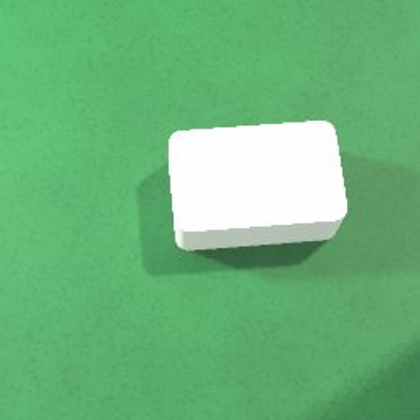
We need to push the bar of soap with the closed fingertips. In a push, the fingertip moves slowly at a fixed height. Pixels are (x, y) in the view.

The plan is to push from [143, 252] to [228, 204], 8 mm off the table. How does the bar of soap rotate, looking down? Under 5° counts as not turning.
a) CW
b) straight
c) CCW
b
